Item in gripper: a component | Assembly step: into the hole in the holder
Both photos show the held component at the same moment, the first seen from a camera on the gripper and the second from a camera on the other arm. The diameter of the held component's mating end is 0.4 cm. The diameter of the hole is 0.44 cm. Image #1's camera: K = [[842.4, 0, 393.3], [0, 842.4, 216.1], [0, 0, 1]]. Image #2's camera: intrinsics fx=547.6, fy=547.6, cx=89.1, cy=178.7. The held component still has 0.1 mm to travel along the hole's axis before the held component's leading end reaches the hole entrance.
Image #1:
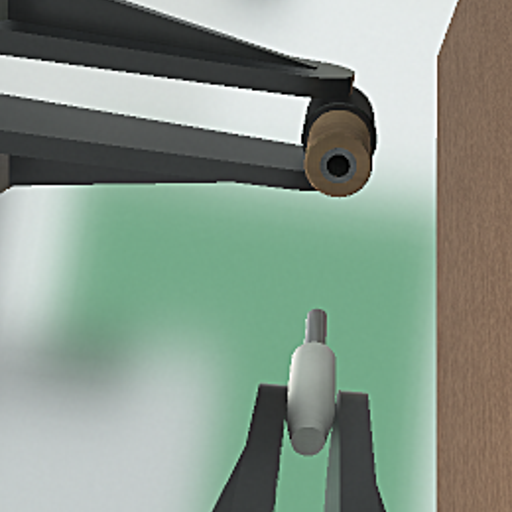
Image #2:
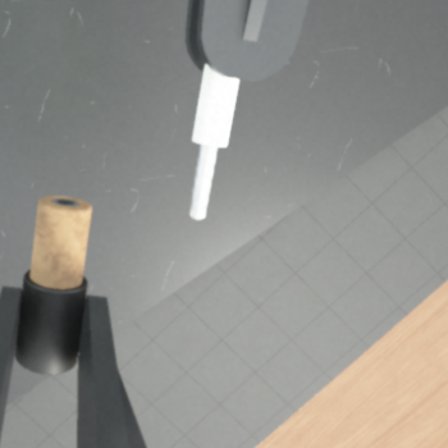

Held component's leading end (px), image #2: (196, 217)
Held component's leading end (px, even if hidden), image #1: (317, 316)
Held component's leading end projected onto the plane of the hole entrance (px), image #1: (317, 316)
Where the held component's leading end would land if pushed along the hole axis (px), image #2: (195, 218)
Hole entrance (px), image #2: (65, 202)
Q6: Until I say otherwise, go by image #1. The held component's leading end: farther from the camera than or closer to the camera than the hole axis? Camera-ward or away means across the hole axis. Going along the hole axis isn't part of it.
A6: Farther
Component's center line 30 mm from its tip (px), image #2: (218, 91)
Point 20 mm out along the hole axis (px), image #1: (337, 199)
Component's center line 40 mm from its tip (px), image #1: (308, 433)
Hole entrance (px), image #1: (338, 165)
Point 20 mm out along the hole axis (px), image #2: (76, 118)
